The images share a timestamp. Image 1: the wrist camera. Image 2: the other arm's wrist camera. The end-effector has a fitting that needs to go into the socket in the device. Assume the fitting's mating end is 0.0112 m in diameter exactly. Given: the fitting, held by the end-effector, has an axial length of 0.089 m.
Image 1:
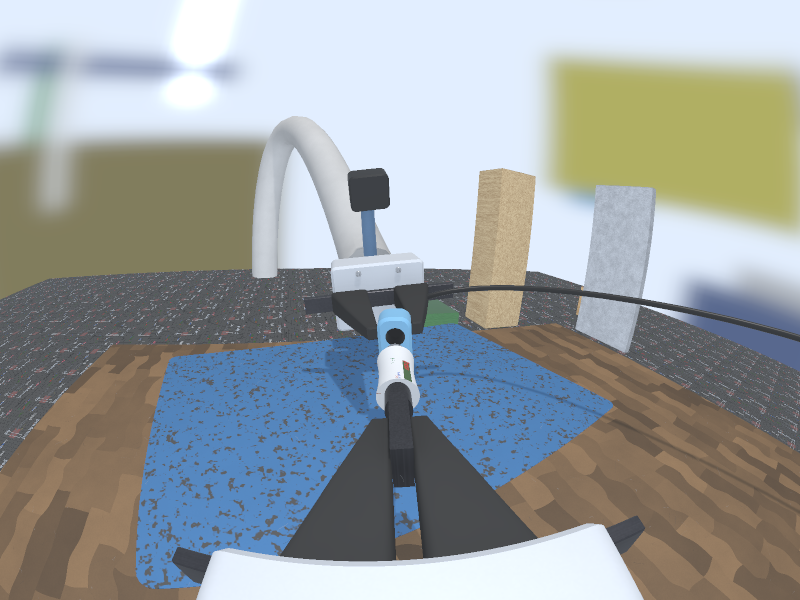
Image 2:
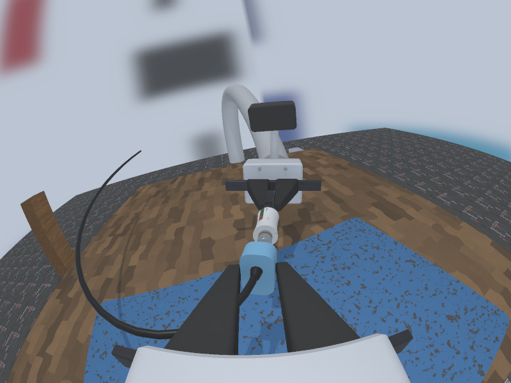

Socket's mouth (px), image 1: (395,337)
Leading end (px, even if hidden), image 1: (394,351)
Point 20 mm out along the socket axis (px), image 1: (394,352)
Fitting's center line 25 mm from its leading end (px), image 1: (396,374)
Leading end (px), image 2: (264,244)
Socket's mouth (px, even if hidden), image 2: (260,255)
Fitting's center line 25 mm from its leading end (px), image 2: (266,227)
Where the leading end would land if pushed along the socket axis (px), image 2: (260,257)
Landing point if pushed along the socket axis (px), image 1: (395,339)

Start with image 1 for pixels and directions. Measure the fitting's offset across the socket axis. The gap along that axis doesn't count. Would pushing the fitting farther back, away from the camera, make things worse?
Yes

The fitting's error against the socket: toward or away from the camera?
Away

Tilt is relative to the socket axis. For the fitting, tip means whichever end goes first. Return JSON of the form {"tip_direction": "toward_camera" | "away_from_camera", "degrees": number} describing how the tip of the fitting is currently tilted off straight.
{"tip_direction": "away_from_camera", "degrees": 2}
